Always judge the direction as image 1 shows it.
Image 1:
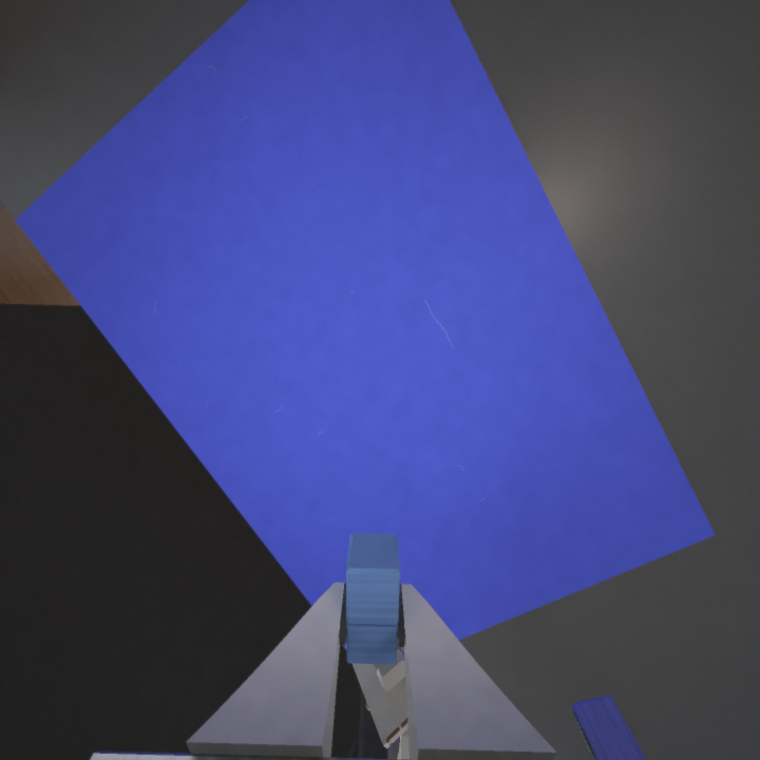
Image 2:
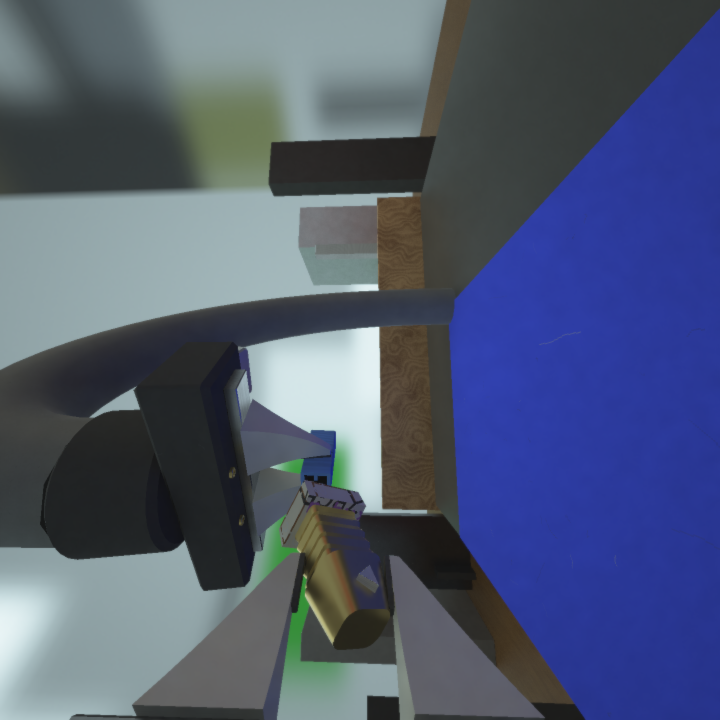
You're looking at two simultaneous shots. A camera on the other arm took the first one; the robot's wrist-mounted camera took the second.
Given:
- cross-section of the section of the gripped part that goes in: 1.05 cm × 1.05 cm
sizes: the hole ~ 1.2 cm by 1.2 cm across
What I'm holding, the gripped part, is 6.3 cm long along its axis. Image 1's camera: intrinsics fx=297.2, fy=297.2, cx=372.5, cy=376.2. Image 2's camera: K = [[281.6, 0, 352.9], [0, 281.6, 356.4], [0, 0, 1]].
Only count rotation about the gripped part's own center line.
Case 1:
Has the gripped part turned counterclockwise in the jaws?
Yes
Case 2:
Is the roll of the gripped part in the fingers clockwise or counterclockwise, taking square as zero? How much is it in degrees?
Counterclockwise, 27 degrees
